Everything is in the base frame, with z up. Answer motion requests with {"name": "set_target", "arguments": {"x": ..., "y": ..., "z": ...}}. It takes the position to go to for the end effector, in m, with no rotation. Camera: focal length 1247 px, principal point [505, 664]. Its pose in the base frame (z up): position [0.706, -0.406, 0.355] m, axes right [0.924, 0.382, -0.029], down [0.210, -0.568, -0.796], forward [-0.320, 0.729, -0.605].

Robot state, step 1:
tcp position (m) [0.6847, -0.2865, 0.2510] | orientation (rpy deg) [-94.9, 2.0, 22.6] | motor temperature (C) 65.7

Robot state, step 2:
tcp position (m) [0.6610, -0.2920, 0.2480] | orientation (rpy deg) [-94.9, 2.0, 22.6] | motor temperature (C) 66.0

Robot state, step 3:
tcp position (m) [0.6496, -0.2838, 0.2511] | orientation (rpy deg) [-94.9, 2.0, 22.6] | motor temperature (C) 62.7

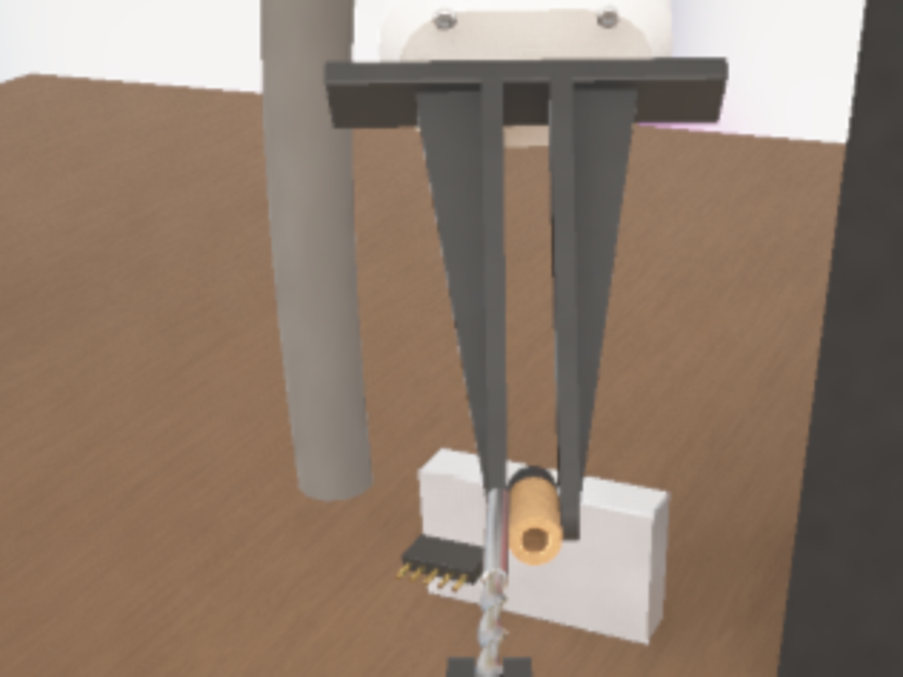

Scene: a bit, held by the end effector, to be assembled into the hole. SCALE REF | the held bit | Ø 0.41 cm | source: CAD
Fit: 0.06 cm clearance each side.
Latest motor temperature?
62.7 C
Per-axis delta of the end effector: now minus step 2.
[-0.0114, 0.0082, 0.0031]
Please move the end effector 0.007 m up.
{"name": "set_target", "arguments": {"x": 0.6496, "y": -0.2838, "z": 0.2581}}
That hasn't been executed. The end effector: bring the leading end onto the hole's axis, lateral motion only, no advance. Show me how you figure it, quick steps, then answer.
Now at [0.6496, -0.2838, 0.2511]
Move by [0.0063, 0.0014, -0.0138]
x: 0.6496 + 0.0063 = 0.6559
y: -0.2838 + 0.0014 = -0.2824
z: 0.2511 - 0.0138 = 0.2373
So: {"name": "set_target", "arguments": {"x": 0.6559, "y": -0.2824, "z": 0.2373}}
